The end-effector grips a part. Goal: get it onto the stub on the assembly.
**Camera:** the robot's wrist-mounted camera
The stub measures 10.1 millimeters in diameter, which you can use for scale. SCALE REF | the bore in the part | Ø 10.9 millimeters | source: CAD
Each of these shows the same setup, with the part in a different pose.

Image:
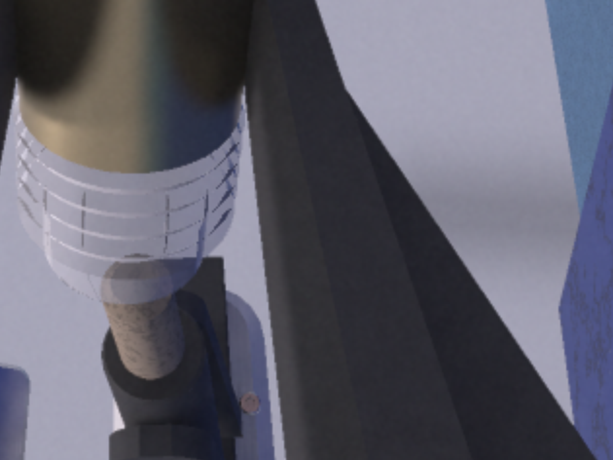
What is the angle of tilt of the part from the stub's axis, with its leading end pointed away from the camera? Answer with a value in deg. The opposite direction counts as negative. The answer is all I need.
-13
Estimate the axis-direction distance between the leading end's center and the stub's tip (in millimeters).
11.4

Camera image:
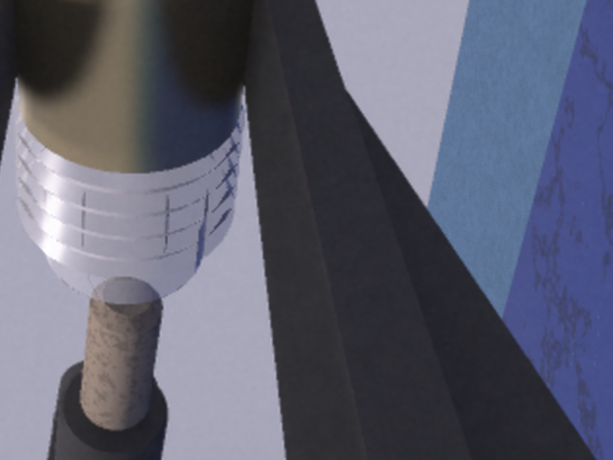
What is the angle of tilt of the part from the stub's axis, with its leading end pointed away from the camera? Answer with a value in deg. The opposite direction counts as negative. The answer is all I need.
2
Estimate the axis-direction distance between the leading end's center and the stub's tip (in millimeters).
11.6

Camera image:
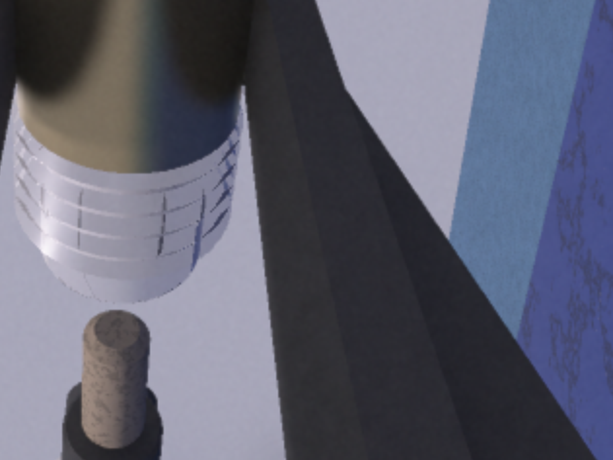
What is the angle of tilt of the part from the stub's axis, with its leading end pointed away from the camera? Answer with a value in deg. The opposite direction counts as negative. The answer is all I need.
0
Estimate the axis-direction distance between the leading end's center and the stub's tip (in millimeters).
25.4

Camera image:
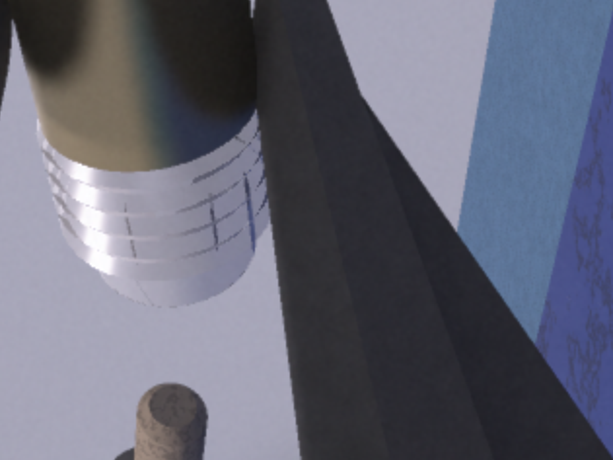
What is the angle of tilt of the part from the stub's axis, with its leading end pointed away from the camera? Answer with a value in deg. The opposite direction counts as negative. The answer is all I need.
0
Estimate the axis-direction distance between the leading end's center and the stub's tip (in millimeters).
29.7
